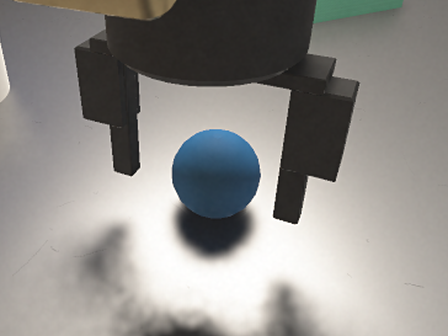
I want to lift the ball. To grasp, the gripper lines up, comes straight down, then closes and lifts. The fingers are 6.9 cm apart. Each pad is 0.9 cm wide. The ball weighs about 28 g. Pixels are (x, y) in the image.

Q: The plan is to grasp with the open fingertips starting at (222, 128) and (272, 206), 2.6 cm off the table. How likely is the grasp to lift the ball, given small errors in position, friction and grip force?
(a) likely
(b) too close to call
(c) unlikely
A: b
